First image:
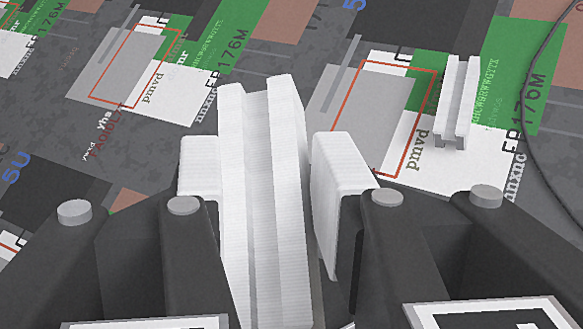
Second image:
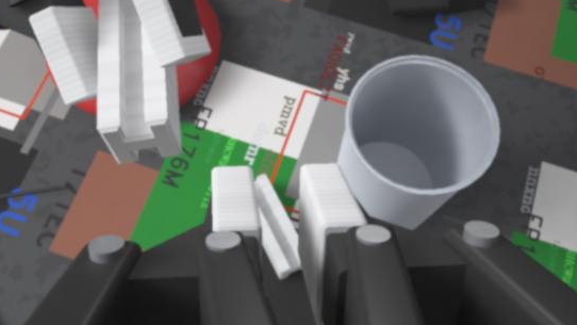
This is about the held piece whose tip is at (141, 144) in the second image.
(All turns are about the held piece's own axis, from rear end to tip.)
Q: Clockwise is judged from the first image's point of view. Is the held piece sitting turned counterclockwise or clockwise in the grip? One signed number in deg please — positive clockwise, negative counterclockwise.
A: -18

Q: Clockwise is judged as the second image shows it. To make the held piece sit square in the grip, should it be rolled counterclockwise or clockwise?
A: Counterclockwise

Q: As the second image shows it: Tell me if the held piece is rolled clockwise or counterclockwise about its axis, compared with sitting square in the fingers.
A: Clockwise

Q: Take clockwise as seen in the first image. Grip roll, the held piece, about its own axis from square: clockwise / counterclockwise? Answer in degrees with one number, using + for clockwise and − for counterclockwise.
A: -18
